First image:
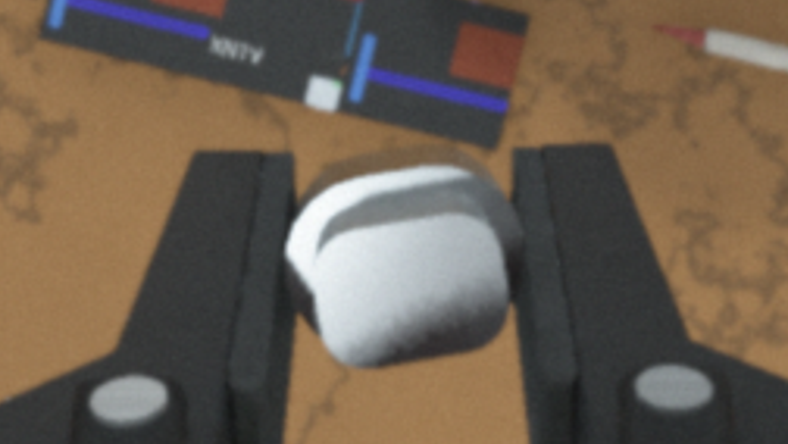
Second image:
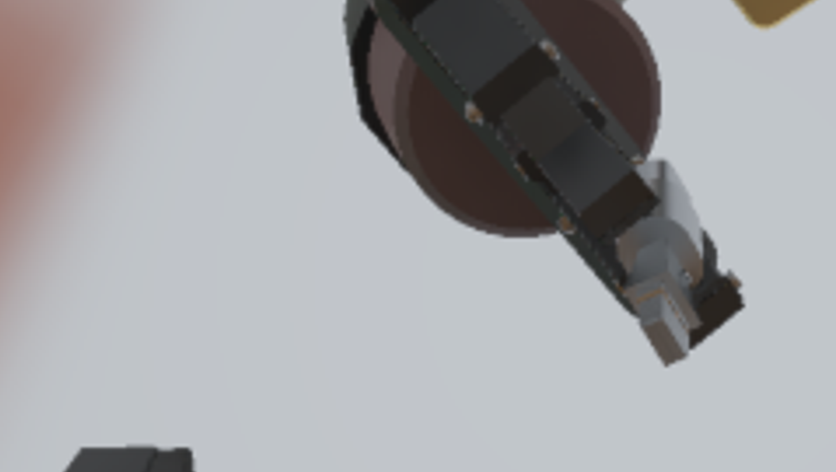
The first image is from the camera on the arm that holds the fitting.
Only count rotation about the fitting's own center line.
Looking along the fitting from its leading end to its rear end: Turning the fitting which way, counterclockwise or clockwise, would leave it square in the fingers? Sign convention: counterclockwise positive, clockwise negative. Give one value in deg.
8
